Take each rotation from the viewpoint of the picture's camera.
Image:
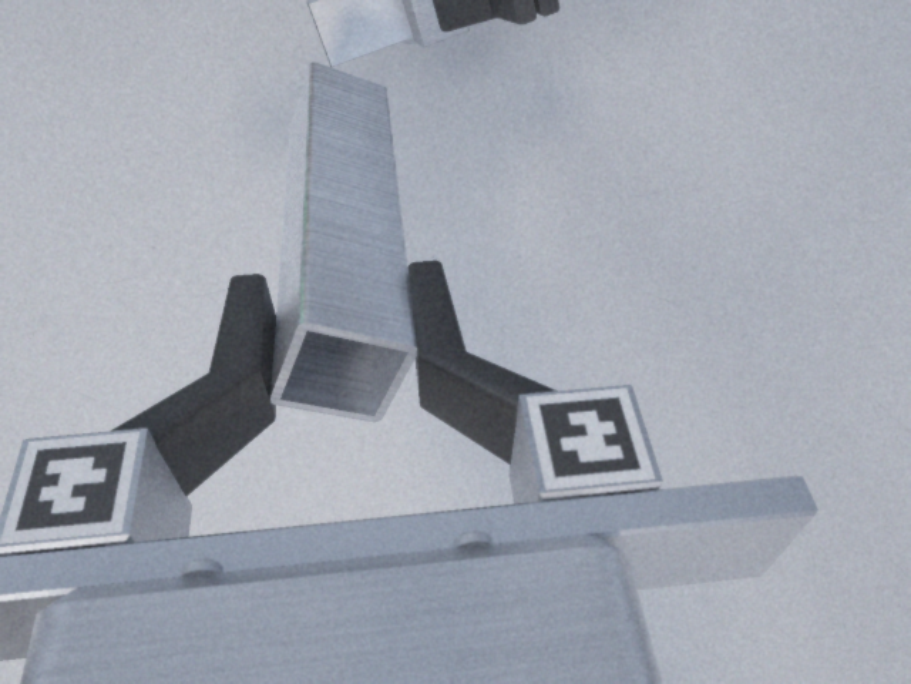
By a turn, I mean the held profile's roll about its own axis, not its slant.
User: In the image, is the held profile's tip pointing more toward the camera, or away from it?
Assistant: away
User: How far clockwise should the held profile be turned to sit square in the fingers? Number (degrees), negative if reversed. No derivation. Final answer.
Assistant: -23.8
